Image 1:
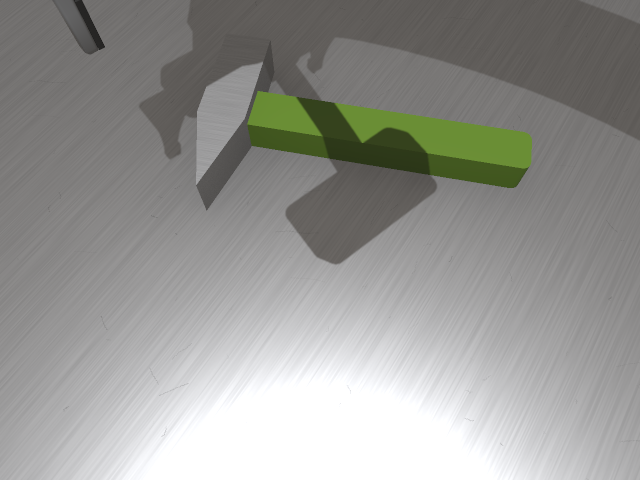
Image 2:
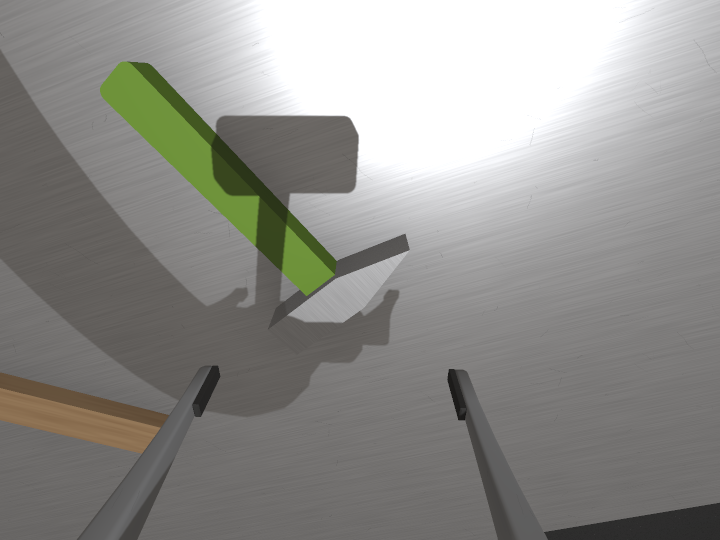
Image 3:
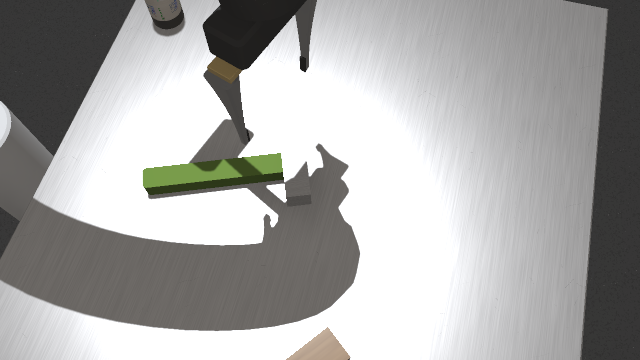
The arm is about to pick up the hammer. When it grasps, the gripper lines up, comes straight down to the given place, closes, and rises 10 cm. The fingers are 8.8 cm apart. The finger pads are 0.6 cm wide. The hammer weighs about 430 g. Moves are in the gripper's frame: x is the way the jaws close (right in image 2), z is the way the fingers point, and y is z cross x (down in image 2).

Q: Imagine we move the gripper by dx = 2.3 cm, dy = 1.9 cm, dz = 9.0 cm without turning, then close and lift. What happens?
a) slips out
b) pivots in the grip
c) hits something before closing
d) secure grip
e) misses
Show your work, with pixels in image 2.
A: Open fingertips: [310, 296] and [453, 298]
Their height above the table: 1.6 cm
Way in: a finger hits the hammer at [305, 307].
Answer: c

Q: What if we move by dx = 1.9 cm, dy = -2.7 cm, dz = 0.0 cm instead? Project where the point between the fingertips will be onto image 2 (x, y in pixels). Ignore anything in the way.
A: [384, 314]

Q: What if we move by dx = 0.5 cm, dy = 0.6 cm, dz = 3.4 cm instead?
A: [348, 333]
